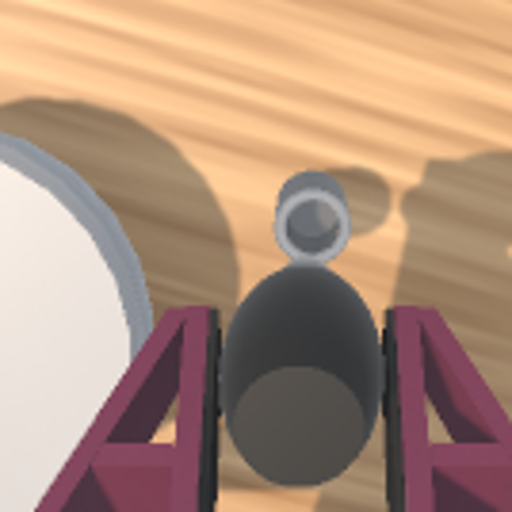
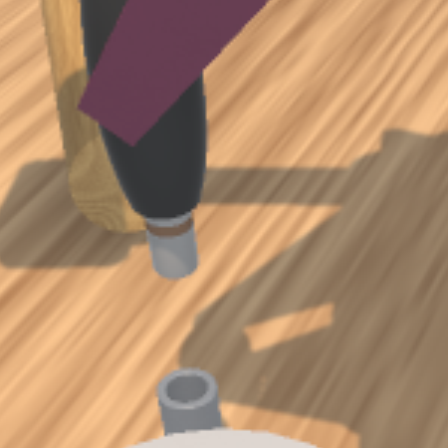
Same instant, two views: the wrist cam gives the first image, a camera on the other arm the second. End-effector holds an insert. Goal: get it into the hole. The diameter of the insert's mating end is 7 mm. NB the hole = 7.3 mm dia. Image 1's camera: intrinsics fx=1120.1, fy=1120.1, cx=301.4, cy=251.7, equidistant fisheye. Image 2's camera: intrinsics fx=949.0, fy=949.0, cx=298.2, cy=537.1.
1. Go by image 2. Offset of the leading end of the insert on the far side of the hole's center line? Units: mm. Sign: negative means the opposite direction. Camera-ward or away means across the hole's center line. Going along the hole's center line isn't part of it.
-1.4
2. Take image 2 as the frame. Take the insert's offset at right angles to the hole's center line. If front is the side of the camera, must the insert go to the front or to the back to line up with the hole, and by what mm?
To the back, 1.4 mm.
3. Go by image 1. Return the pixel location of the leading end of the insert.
x=306, y=286
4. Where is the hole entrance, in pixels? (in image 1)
x=312, y=227
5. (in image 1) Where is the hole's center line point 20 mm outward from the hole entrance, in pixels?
x=314, y=262
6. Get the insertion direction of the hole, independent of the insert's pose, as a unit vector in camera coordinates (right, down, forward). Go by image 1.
[0.00, -0.22, 0.98]
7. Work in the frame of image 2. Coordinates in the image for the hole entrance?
x=186, y=386
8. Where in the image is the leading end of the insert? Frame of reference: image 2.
x=176, y=265
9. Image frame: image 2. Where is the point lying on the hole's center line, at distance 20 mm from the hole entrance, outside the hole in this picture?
x=171, y=290
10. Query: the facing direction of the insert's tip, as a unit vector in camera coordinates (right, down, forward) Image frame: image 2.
[0.03, 0.61, 0.79]
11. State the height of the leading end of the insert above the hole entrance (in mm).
25.4
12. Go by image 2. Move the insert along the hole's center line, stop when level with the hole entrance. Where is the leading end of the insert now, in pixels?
x=194, y=391
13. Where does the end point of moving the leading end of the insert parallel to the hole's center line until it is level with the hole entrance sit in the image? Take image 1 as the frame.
x=305, y=239
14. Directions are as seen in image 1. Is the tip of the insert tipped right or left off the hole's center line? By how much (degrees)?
1° right
